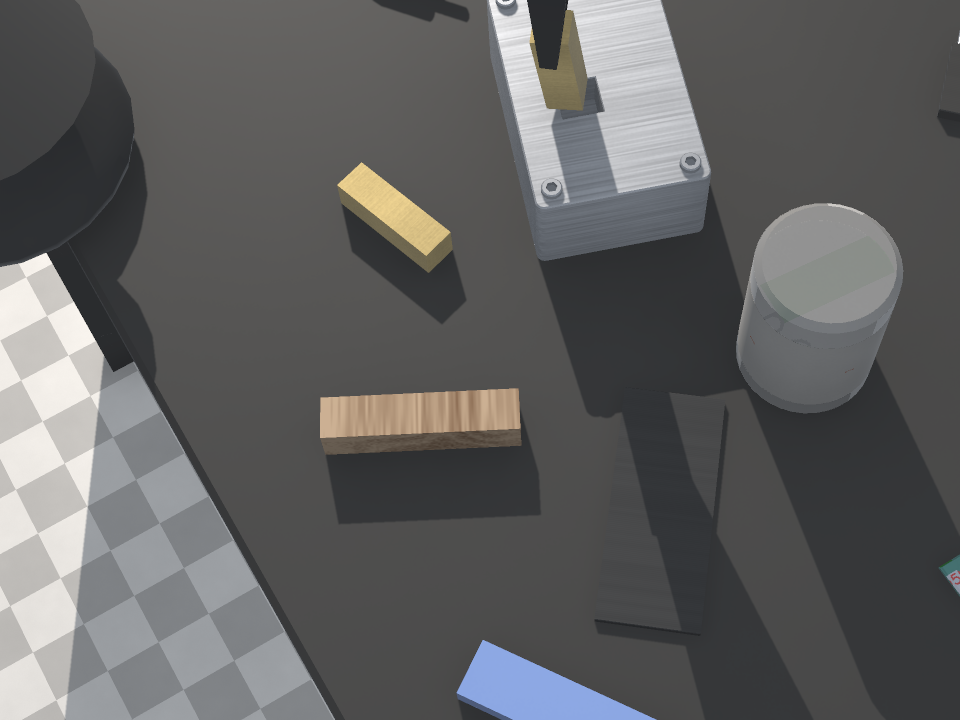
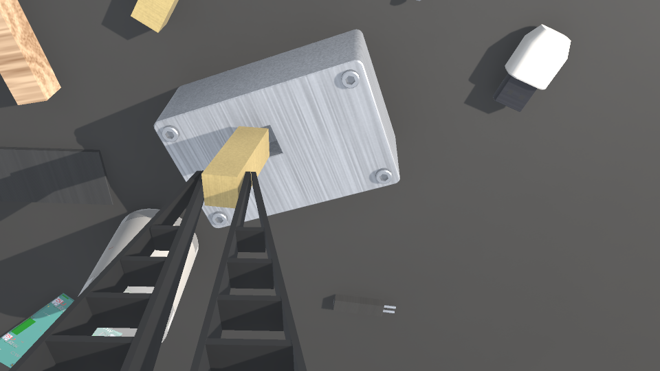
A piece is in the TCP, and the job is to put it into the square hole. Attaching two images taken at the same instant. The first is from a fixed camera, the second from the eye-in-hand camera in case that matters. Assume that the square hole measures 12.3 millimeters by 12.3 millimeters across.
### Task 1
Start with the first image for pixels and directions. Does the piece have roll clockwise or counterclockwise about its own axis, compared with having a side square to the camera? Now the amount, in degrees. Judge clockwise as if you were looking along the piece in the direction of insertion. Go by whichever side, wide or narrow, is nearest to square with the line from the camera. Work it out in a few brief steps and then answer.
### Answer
Across its tip, its midline runs from (549, 92) to (585, 94)
Square to the camera, that would run from (549, 97) to (585, 88)
So it's rolled about 19° clockwise
=> clockwise, 19°

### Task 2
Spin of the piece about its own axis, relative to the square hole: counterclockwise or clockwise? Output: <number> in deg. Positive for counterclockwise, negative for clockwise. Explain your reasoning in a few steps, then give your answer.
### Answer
Across its tip, its midline runs from (549, 92) to (585, 94)
Matched to the square hole, that would run from (549, 97) to (585, 88)
So it's rolled about 20° clockwise
=> -20

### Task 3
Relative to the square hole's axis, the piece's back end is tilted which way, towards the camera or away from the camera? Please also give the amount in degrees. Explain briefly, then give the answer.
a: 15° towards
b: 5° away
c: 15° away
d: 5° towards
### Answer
Tip at (567, 93)
10 mm back along its center line: (563, 76)
If it were straight, that would be at (567, 73)
The difference has a component of 2.5 px towards the camera
At about 2.87 px/mm, that's 2.5 / 2.87 = 0.9 mm
Its back end leans asin(0.9 / 10) = 5° that way, so its tip points away from the camera
=> d

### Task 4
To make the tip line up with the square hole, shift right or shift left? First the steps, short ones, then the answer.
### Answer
Tip at (567, 93), square hole at (579, 97)
Gap along the axis ≈ 3.8 mm
Pushed straight in, it lands at (567, 100)
Its miss has a component of 12.0 px left
Scale that way ≈ 3.36 px/mm
Offset = 12.0 / 3.36 = 3.6 mm
=> right

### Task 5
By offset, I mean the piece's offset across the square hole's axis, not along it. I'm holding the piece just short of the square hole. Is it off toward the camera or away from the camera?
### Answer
It's off toward the camera.

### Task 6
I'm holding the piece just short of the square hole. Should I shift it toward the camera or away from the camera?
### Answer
I should shift it away from the camera.

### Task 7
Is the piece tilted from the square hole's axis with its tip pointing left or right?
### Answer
right

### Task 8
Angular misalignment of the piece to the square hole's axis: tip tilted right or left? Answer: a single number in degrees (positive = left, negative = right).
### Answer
-7

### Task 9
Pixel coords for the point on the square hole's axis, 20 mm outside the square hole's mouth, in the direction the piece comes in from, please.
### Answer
(579, 58)

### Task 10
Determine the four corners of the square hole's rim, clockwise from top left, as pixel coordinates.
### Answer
(554, 84), (595, 77), (604, 110), (563, 118)

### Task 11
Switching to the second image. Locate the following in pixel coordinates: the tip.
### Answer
(254, 141)

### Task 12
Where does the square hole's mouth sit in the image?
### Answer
(260, 144)

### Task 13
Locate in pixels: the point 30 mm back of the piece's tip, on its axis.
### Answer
(228, 179)

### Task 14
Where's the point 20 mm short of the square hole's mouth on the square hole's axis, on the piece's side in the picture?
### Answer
(251, 174)

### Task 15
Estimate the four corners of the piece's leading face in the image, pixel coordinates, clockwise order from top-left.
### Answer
(238, 126), (268, 128), (269, 156), (240, 153)

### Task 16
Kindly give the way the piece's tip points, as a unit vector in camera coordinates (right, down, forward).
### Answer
[0.14, -0.47, 0.87]

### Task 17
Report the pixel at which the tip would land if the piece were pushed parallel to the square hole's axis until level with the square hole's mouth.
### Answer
(256, 135)

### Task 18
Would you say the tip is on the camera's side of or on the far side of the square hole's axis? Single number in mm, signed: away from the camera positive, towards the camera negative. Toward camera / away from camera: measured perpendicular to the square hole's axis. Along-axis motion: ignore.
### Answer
-2.8

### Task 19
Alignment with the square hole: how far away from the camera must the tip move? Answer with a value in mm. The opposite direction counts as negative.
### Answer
2.8
